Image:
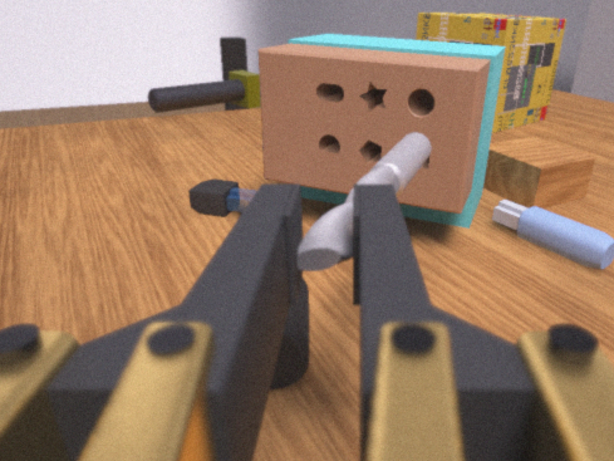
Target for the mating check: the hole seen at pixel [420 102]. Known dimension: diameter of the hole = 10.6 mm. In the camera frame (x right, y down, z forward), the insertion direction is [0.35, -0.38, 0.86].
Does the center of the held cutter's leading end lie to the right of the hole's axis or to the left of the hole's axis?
Right

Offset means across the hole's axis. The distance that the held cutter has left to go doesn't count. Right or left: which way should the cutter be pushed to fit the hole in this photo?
It should be pushed to the left.

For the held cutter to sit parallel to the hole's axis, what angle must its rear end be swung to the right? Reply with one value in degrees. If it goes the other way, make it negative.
-0.8

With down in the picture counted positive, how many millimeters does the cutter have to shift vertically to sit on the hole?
-7.1 mm

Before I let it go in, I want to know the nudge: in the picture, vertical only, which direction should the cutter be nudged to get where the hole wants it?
Up
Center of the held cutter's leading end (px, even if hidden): (416, 147)
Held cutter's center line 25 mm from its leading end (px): (395, 170)
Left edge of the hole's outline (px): (407, 101)
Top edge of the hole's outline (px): (421, 89)
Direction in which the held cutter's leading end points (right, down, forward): [0.33, -0.39, 0.86]
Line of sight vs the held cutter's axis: 20.0°
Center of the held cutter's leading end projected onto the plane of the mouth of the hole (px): (439, 122)
